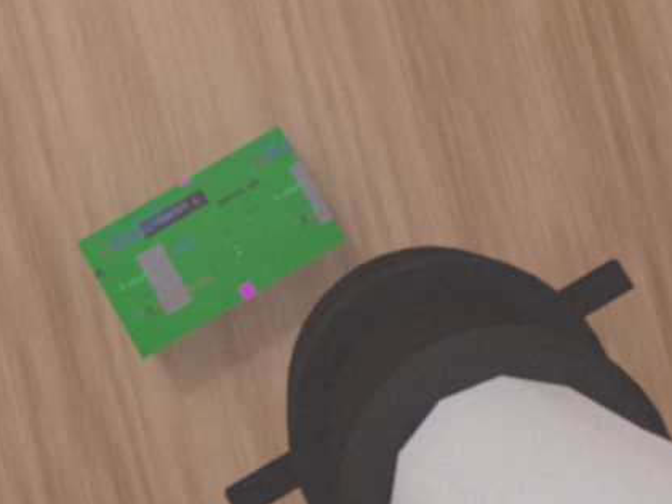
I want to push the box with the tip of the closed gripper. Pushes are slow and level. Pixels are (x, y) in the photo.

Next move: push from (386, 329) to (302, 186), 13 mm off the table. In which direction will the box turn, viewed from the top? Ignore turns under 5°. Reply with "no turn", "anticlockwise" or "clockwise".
anticlockwise

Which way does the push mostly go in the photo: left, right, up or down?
up
